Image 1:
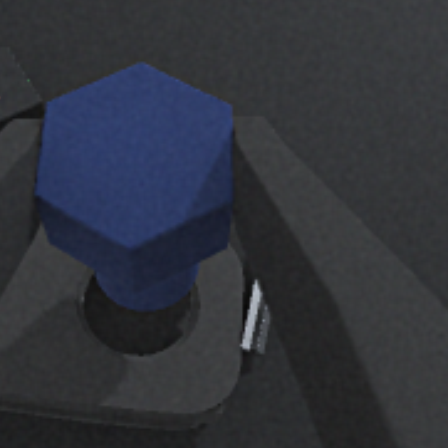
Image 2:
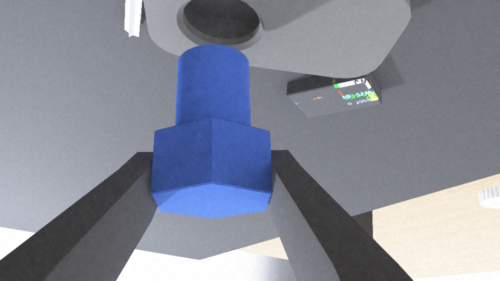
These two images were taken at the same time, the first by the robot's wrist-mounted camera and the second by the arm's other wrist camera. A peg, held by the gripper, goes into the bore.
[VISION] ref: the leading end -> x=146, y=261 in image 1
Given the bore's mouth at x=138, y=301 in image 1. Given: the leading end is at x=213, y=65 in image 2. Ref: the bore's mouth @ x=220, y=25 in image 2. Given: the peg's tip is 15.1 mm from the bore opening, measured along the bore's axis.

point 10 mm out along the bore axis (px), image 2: x=217, y=46
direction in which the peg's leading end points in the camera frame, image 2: [-0.03, -0.92, 0.39]
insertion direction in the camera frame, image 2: [0.09, -0.91, 0.41]
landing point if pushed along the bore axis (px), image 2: x=218, y=34
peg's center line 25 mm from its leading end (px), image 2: x=213, y=122
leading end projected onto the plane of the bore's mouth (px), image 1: x=142, y=282
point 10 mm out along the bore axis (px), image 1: x=140, y=288
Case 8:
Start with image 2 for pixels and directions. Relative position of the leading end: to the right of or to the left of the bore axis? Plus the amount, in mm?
0 mm
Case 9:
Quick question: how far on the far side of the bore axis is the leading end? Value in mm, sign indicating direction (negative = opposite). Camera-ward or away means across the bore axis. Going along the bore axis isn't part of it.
6
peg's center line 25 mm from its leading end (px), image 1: x=142, y=219
